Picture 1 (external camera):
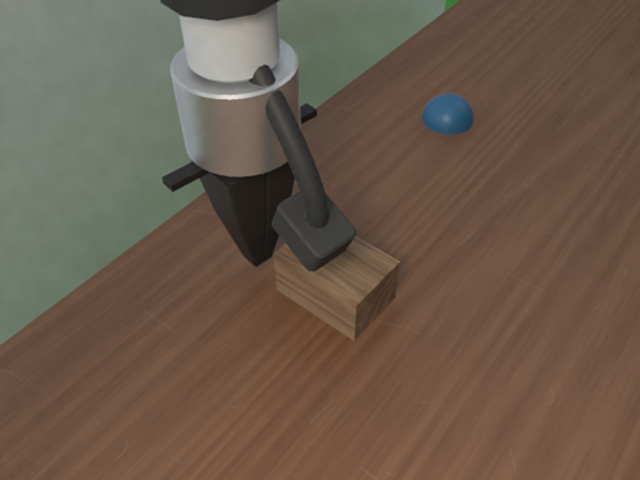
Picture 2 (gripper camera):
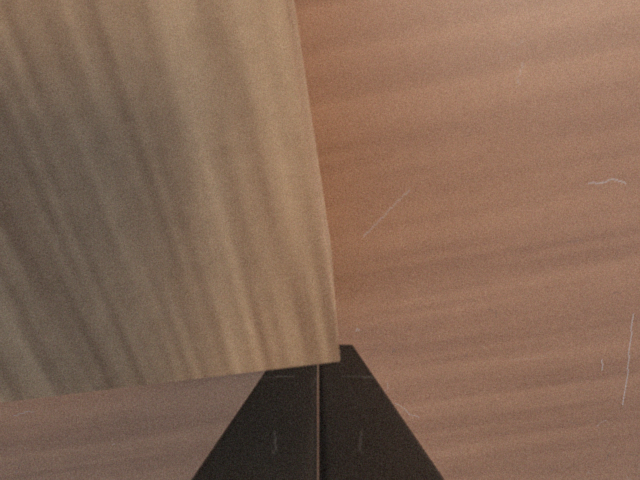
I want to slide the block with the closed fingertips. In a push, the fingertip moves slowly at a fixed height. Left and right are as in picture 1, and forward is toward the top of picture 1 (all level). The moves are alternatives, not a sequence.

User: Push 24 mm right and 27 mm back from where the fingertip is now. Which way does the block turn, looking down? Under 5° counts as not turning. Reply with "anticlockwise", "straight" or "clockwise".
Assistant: anticlockwise

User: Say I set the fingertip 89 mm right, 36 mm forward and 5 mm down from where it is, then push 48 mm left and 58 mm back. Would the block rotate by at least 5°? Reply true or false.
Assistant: true
